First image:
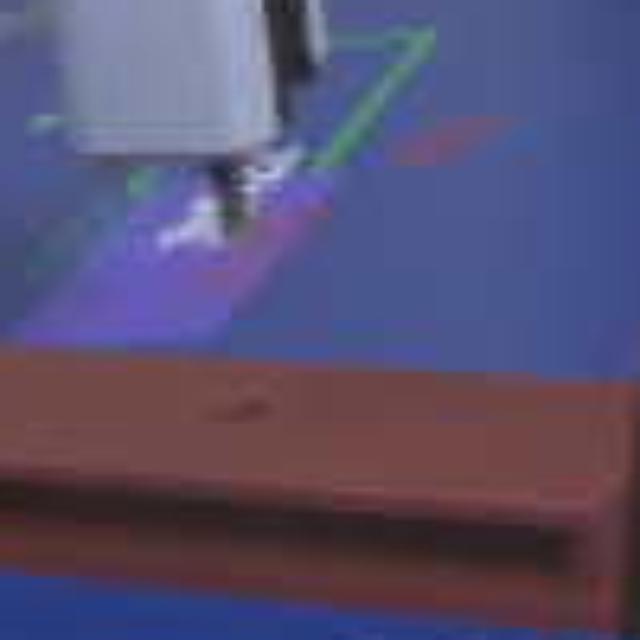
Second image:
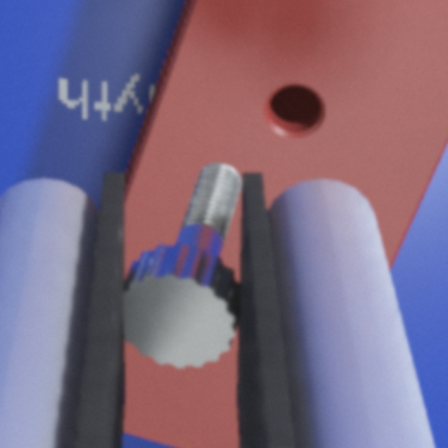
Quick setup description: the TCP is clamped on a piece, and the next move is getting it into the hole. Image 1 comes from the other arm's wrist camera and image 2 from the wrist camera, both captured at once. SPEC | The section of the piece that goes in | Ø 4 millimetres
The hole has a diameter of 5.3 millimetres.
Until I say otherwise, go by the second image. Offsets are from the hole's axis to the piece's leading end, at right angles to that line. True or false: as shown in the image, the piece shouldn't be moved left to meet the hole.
True

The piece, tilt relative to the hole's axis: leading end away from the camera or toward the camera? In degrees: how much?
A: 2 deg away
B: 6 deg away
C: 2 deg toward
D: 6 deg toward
D

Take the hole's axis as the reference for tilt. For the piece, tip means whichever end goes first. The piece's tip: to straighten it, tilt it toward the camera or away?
Away, by 6°.

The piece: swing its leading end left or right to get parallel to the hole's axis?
Left

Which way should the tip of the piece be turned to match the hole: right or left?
Left

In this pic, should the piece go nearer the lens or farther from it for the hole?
Farther

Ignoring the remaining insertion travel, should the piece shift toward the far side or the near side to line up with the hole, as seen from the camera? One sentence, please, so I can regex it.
It should shift toward the far side.
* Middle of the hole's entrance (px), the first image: (238, 409)
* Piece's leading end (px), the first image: (239, 239)
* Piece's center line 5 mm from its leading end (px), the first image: (228, 192)
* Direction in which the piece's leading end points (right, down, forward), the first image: [0.24, 0.97, 0.02]
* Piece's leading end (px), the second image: (220, 179)
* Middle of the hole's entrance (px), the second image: (294, 111)
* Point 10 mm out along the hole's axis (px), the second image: (292, 162)
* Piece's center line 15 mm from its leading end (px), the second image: (184, 291)
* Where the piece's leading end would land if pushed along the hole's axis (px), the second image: (231, 95)
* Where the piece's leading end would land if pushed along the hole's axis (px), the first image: (266, 385)
